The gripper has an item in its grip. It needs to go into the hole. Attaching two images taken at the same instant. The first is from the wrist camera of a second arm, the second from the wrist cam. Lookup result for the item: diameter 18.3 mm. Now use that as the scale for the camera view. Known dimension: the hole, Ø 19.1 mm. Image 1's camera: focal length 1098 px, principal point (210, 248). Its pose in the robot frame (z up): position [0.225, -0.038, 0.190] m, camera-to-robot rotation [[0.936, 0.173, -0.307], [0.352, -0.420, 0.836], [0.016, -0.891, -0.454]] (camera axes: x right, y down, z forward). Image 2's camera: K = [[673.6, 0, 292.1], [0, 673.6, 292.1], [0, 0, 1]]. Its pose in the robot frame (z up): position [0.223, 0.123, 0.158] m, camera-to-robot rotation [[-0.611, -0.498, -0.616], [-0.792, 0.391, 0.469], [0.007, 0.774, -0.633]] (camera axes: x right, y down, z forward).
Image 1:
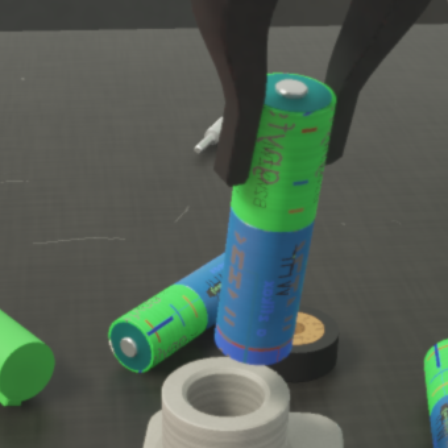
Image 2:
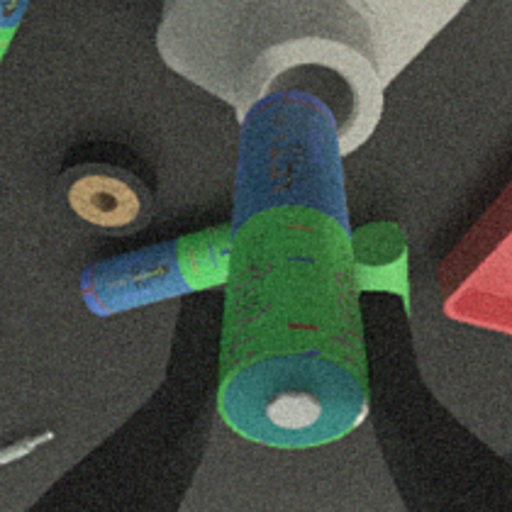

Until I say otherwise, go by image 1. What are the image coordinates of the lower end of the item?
(253, 340)
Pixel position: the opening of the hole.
(225, 391)
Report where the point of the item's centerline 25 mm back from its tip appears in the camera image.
(266, 254)
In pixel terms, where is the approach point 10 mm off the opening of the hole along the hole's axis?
(226, 356)
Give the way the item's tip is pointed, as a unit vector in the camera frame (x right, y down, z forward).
[-0.09, 0.82, 0.57]
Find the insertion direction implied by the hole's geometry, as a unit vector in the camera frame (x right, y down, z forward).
[-0.02, 0.89, 0.45]
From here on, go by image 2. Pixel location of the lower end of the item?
(289, 134)
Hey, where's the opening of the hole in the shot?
(308, 107)
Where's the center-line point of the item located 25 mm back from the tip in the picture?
(290, 209)
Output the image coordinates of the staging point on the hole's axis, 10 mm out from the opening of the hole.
(309, 136)
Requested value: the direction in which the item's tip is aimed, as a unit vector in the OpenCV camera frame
[-0.01, -0.66, 0.75]
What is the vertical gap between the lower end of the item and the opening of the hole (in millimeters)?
16
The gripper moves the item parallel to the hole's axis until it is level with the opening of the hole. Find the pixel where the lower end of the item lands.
(288, 86)
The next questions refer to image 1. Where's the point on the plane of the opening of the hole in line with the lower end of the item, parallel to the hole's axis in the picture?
(251, 396)
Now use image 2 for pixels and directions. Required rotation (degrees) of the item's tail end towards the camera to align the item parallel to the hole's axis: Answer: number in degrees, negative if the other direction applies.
-9
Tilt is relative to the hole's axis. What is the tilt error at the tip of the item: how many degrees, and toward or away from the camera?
9° away from the camera
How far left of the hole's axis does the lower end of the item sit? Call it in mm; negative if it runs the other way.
4
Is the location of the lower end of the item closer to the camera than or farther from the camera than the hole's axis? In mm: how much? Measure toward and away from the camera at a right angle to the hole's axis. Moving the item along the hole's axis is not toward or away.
5 mm closer
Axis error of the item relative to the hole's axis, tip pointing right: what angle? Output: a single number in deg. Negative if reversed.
-1
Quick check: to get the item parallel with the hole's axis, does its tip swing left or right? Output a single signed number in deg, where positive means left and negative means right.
-1
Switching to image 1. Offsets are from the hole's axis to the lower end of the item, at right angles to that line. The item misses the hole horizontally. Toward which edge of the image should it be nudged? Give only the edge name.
left
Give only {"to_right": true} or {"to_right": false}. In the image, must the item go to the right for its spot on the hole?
{"to_right": false}
